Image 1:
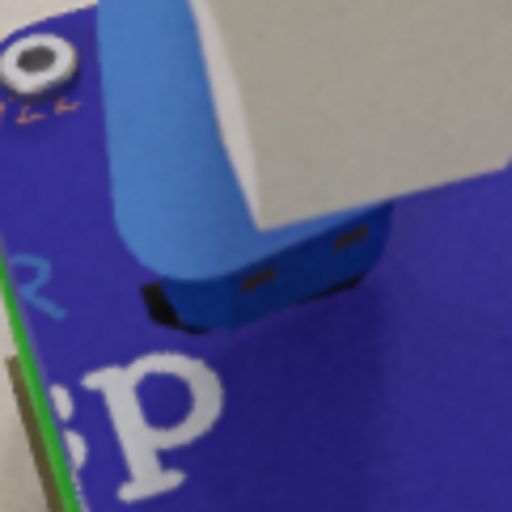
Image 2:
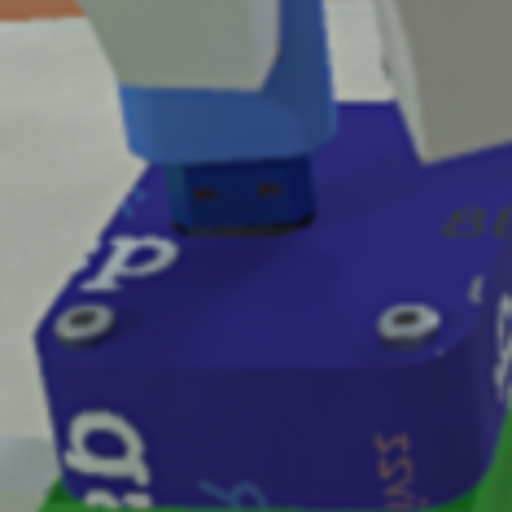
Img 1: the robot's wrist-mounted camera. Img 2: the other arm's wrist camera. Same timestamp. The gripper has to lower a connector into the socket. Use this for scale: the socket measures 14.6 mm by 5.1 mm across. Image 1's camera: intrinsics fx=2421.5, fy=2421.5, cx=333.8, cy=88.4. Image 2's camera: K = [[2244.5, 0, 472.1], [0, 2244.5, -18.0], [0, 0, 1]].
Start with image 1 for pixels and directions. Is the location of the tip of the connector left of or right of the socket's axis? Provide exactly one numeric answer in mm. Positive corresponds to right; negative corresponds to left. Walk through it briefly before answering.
Tip at (286, 274), socket at (264, 281)
Gap along the axis ≈ 1.7 mm
Pushed straight in, it lands at (288, 293)
Its miss has a component of 22.0 px right
Scale that way ≈ 16.63 px/mm
Offset = 22.0 / 16.63 = 1.3 mm
So: 1.3
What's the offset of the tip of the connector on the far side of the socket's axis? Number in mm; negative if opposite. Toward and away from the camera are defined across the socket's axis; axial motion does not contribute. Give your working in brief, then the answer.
Image 1: tip at (286, 274), socket at (264, 281)
Image 2: tip at (244, 215), socket at (240, 223)
Let g be the gap along the axis, d the offset away from image 1's camera, and s the offset to the right in image 1
s ≈ 1.3 mm
In image 1 it looks 0.2 mm out along the axis: 0.66 g + 0.75 d - 0.01 s = 0.2
In image 2 it looks 0.7 mm out along the axis: 0.89 g + 0.38 d - 0.23 s = 0.7
Solving: g = 1.6 mm, d = -1.1 mm
So: -1.1
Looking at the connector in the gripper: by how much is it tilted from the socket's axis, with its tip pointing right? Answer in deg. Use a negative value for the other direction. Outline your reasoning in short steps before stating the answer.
Tip at (286, 274)
10 mm back along its center line: (285, 169)
If it were straight, that would be at (270, 158)
The difference has a component of 13.7 px right
At about 17.71 px/mm, that's 13.7 / 17.71 = 0.8 mm
Its rear end leans asin(0.8 / 10) = 5° that way, so its tip points left
So: -5
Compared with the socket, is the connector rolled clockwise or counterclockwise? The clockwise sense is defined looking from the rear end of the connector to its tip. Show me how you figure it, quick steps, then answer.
Across its tip, its midline runs from (181, 322) to (387, 228)
Matched to the socket, that would run from (173, 304) to (397, 245)
So it's rolled about 11° counterclockwise
So: Counterclockwise
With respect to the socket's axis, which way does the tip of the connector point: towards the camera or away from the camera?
Away
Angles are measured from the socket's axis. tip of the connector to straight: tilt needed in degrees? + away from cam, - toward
-5°
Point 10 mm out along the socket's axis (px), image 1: (247, 167)
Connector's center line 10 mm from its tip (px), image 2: (232, 128)
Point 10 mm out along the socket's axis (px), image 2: (225, 132)
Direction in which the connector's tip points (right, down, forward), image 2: [0.07, 0.88, 0.47]
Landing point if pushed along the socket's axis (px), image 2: (246, 231)
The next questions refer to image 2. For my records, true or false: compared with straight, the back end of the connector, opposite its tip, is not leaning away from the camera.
True
